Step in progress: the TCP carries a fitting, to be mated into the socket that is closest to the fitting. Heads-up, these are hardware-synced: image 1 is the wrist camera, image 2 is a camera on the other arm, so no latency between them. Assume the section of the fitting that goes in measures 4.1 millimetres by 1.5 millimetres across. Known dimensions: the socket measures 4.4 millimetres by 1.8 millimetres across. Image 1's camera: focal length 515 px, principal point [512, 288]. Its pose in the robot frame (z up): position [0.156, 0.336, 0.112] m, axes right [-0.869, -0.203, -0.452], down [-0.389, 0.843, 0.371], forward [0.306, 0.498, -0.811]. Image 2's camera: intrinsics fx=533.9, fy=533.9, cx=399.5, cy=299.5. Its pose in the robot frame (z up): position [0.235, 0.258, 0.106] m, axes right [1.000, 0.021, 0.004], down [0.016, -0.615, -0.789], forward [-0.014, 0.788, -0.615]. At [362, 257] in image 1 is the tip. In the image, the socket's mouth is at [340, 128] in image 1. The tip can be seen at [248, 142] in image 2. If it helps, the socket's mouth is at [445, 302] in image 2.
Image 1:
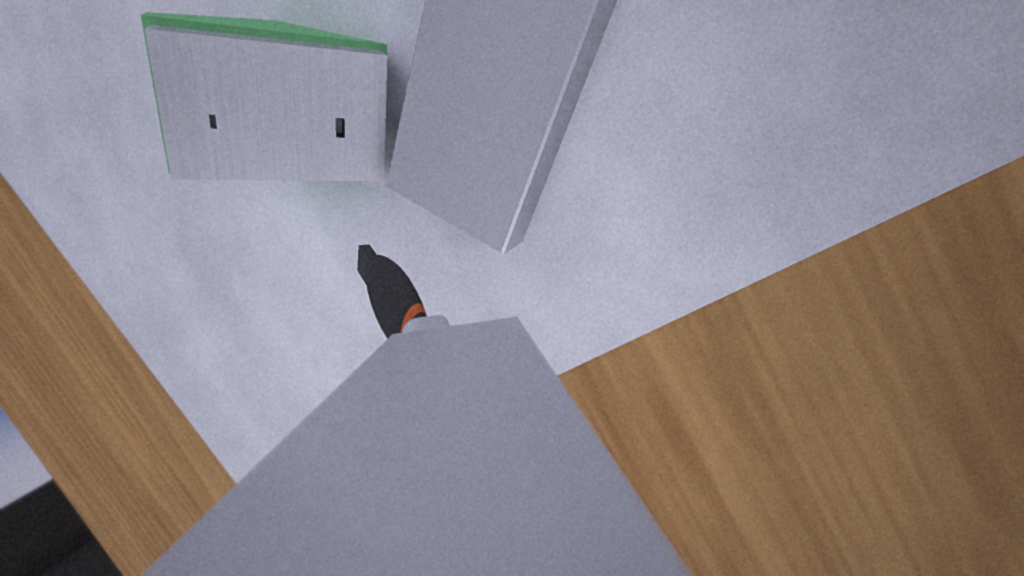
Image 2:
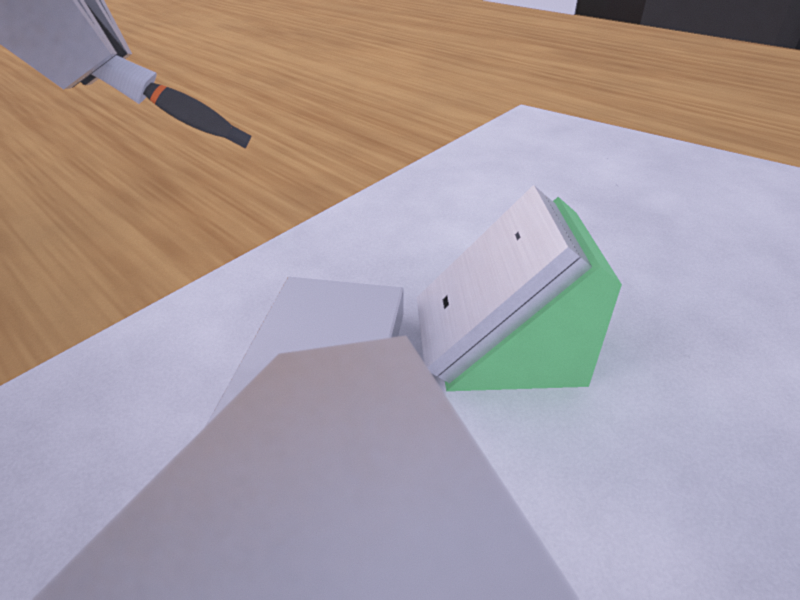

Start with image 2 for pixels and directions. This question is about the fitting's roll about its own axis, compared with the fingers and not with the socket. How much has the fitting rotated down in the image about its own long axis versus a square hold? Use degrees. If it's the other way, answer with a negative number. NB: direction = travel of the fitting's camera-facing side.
19

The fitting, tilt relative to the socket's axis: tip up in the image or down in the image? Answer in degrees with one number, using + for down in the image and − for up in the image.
-7

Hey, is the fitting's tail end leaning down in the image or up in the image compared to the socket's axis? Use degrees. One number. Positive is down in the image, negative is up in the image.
7

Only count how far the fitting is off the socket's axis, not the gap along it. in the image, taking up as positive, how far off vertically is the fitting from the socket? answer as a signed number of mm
+6 mm

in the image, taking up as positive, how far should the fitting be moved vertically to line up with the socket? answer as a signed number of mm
-6 mm

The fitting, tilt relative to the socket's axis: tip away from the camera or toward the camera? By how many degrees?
toward, 4°

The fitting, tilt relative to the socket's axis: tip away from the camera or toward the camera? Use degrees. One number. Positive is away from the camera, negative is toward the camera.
-4

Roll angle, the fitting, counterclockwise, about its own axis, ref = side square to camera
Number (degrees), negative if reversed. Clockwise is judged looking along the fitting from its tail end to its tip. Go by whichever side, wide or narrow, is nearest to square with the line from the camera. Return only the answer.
-27
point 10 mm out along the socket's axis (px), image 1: [346, 139]
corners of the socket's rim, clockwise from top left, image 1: [336, 118], [344, 118], [344, 137], [336, 137]
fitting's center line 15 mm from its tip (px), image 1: [399, 311]
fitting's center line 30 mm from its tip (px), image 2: [110, 68]
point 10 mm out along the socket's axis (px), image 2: [418, 284]
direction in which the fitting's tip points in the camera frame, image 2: [0.85, 0.40, 0.35]
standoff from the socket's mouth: 65 mm
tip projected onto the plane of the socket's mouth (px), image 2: [457, 284]
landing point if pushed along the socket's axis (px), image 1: [318, 137]

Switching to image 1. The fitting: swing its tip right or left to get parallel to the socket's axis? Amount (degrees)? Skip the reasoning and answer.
right, 7°

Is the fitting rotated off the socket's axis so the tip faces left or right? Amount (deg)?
left, 7°
